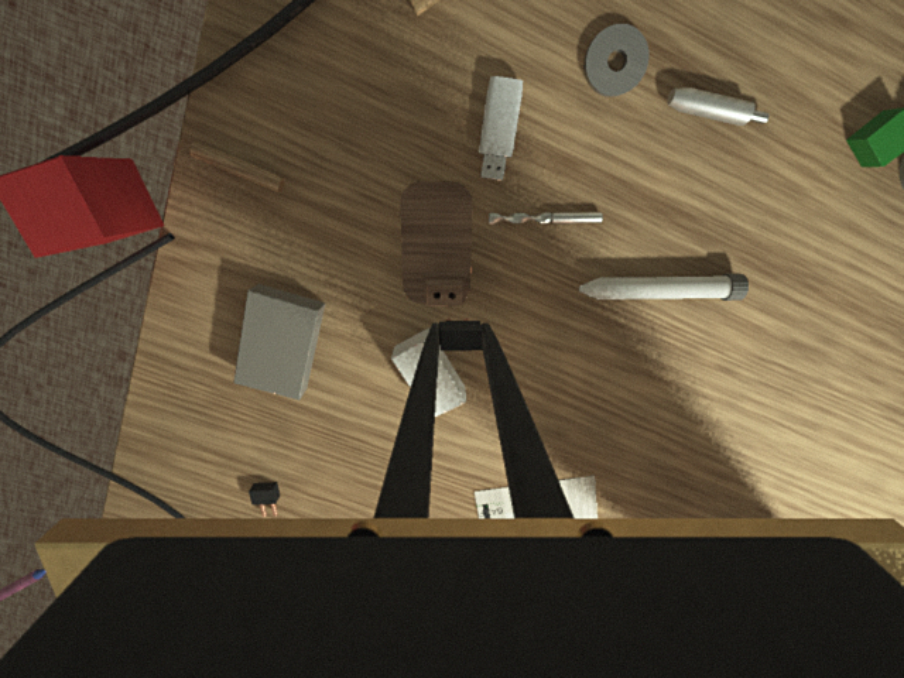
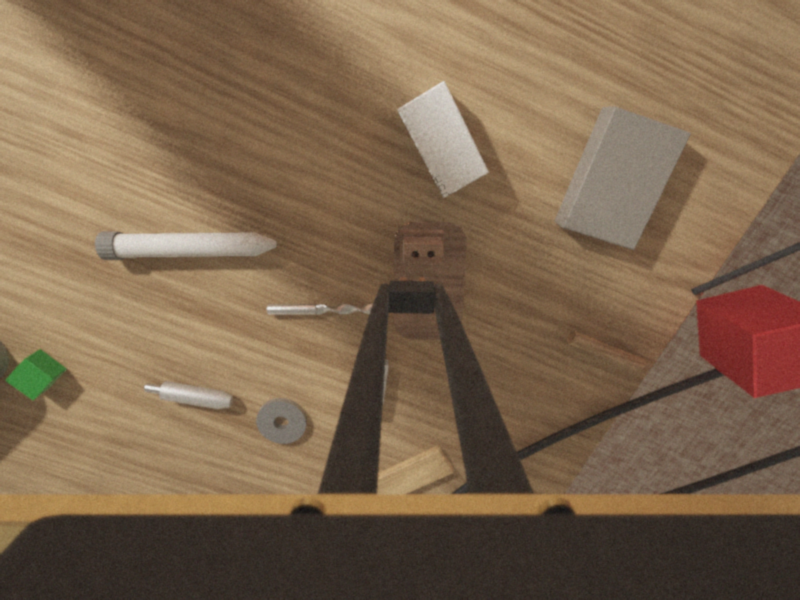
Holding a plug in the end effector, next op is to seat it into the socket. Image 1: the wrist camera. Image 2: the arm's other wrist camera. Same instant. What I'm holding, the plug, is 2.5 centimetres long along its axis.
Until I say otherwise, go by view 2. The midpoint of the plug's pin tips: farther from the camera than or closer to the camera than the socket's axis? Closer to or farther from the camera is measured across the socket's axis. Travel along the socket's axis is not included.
Closer

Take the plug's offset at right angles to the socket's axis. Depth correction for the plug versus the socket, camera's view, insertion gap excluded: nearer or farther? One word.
farther

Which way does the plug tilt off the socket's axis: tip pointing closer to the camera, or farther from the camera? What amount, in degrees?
Closer, 0.3°
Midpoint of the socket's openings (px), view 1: [444, 295]
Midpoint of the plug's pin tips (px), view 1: [457, 321]
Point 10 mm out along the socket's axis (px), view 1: [444, 300]
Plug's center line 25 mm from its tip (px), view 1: [461, 340]
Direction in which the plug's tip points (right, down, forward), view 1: [-0.05, -0.34, 0.94]
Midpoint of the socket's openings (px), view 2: [423, 254]
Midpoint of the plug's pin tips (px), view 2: [412, 280]
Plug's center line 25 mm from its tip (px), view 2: [411, 302]
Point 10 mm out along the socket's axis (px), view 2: [424, 259]
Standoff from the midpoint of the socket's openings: 43 mm
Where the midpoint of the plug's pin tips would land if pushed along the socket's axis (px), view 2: [410, 254]
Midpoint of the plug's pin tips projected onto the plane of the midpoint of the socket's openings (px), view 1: [456, 296]
